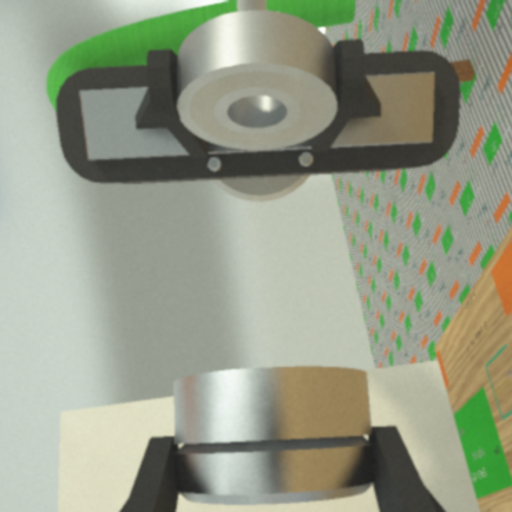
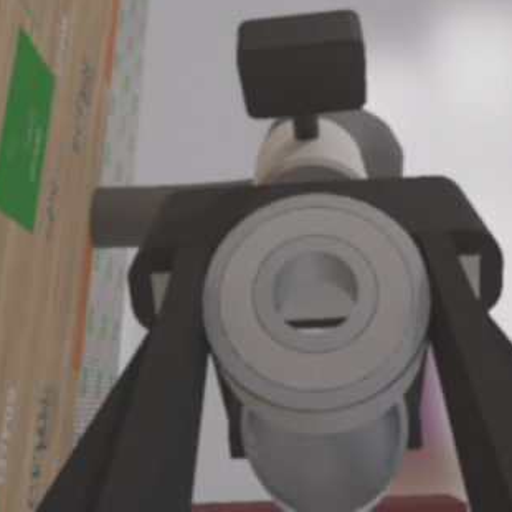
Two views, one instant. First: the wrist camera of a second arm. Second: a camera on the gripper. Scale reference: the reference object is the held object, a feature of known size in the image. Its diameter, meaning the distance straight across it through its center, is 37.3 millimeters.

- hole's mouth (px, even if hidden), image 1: (270,379)
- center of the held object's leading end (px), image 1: (257,112)
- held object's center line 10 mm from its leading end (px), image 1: (256,73)
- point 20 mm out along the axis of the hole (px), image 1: (266,291)
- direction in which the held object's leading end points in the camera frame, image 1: [0.02, 0.99, -0.13]
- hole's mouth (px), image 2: (324,419)
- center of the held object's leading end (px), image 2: (318,319)
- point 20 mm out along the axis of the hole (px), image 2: (322,399)
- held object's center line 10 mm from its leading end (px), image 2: (315,295)
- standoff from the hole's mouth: 62.6 mm
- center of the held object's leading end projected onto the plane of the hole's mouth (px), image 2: (323,404)
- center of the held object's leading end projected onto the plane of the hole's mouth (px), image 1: (270,377)

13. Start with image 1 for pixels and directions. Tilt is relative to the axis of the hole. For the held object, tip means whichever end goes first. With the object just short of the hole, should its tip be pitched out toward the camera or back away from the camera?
Out toward the camera

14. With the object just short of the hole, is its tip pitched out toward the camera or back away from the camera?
Back away from the camera

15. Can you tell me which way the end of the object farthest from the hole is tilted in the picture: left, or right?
Right

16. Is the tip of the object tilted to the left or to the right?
The tip is tilted to the left.

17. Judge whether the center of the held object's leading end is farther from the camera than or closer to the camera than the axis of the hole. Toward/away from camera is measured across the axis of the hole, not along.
closer

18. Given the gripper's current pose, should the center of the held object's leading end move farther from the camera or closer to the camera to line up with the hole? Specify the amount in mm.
farther, 3.5 mm
